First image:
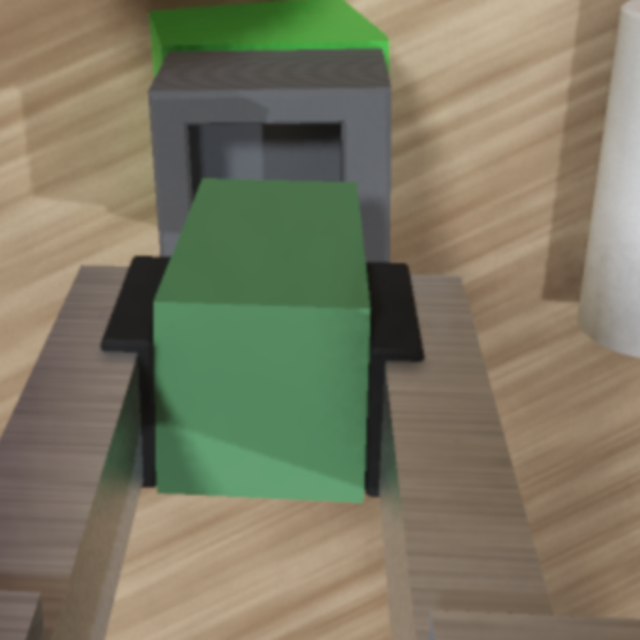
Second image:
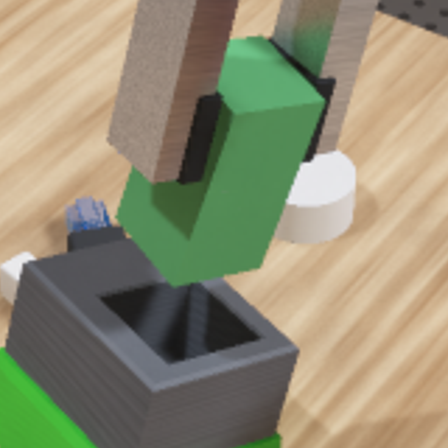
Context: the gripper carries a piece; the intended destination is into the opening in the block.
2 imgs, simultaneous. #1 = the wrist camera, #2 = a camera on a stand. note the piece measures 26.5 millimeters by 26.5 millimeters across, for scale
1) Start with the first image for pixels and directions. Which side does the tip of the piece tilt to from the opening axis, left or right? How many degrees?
right, 1 deg
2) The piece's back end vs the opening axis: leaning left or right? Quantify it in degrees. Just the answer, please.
left, 1 deg
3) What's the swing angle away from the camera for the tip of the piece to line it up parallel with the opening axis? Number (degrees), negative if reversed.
-6
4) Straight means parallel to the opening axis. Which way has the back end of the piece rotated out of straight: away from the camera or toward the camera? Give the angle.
Toward the camera, 6°
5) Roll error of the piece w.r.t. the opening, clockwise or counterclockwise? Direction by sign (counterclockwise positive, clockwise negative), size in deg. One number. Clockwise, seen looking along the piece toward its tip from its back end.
-2
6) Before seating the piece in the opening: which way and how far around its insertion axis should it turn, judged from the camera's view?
counterclockwise 2°
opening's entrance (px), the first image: (266, 196)
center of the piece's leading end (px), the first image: (278, 253)
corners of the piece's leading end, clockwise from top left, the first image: (202, 178), (356, 182), (352, 326), (203, 320)
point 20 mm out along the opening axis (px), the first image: (261, 243)
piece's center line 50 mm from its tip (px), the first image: (260, 399)
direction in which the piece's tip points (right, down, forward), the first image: [0.06, -0.22, 0.97]
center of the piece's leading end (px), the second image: (187, 243)
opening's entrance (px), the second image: (181, 316)
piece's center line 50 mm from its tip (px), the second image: (247, 77)
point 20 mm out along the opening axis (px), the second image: (198, 249)
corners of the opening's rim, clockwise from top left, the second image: (99, 295), (192, 272), (262, 336), (168, 362)
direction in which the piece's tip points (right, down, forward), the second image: [-0.33, 0.78, 0.53]
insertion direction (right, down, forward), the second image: [-0.26, 0.84, 0.47]
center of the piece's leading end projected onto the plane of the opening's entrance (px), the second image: (169, 316)
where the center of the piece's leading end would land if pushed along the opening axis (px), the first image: (282, 200)
